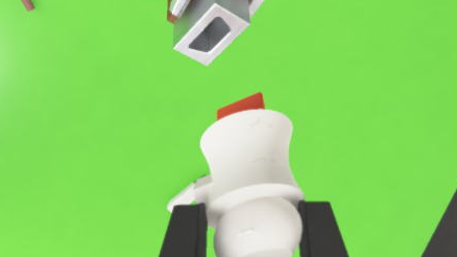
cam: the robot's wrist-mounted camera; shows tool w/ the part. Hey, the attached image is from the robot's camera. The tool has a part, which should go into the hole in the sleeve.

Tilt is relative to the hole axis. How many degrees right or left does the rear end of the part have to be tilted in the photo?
2° left.
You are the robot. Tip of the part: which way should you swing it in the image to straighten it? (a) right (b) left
a
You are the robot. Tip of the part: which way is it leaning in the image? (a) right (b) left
b
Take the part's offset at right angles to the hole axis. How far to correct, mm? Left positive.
8 mm
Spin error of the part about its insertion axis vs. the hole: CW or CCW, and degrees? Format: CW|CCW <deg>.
CW 24
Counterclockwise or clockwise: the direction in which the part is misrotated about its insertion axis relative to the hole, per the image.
clockwise
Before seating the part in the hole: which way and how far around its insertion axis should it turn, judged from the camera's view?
counterclockwise 24°
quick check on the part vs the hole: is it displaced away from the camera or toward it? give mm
away from the camera, 3 mm
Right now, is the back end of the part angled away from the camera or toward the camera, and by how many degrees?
Toward the camera, 2 degrees
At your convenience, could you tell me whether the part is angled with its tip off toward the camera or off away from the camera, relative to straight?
Away
